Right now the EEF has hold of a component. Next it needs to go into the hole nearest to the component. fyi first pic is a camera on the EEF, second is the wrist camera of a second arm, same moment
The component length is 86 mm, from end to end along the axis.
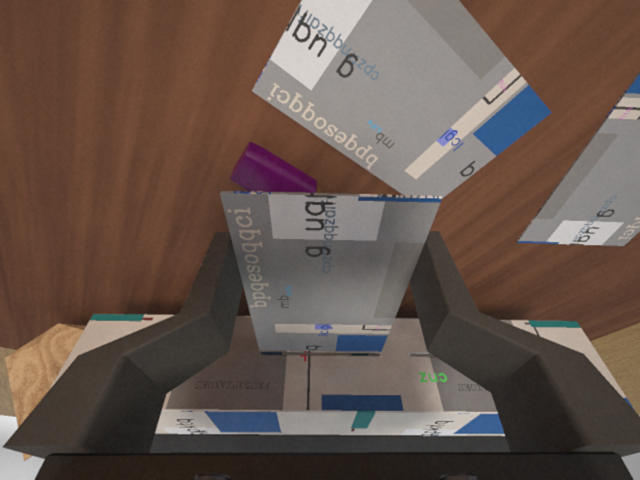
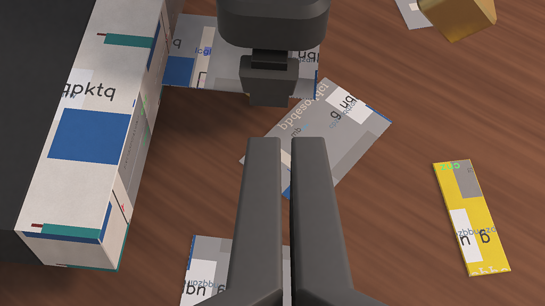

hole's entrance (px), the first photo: x=320, y=353
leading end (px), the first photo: x=320, y=350
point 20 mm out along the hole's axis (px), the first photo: x=321, y=332
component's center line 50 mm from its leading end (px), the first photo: x=325, y=282
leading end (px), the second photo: x=170, y=47
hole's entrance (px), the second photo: x=164, y=46
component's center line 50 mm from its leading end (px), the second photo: x=256, y=55
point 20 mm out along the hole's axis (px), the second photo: x=199, y=50
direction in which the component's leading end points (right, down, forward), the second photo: [-0.99, -0.10, 0.02]
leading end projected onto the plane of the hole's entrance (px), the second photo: x=164, y=47
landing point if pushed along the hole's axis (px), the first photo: x=320, y=353
